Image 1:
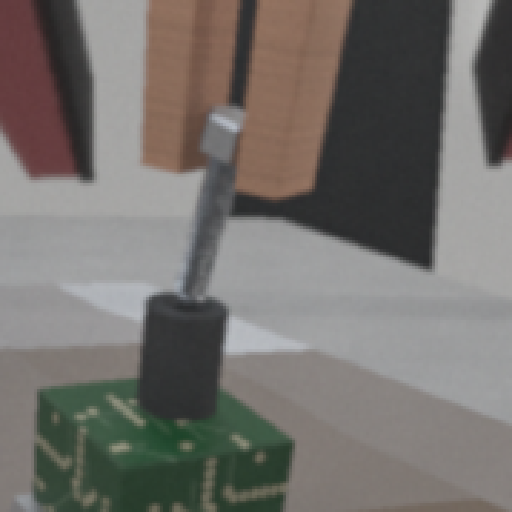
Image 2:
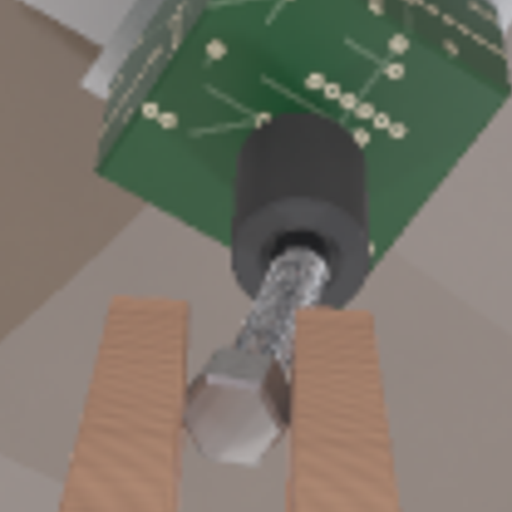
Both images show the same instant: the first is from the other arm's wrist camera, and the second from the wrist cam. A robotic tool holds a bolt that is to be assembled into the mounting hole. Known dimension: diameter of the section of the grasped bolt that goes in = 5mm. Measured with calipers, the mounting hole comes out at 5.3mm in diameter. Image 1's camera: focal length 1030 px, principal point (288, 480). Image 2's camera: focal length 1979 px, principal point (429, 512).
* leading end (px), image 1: (188, 293)
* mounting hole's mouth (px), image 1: (187, 303)
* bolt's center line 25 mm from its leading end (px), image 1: (233, 132)
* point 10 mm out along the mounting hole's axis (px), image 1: (194, 238)
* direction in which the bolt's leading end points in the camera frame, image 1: [-0.30, 0.77, 0.56]
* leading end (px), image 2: (300, 270)
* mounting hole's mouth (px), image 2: (300, 261)
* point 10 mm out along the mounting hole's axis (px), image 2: (300, 322)
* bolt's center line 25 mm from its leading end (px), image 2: (236, 409)
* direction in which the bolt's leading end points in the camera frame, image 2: [0.15, -0.54, 0.83]
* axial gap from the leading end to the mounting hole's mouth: 1.6 mm
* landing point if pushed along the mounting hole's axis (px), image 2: (300, 261)
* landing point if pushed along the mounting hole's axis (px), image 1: (187, 303)
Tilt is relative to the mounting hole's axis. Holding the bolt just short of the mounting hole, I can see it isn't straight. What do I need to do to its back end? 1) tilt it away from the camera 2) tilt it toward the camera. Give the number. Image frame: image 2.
1
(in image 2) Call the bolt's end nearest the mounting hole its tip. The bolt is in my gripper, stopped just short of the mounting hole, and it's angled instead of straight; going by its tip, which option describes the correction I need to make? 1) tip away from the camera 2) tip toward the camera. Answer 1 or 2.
2
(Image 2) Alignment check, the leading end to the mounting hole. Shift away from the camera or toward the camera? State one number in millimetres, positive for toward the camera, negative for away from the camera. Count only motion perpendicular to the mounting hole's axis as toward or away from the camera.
0.0
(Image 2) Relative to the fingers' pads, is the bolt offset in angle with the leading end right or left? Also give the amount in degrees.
right, 12°
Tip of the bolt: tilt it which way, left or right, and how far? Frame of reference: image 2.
11° to the left
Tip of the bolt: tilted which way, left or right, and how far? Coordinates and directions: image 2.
11° to the right
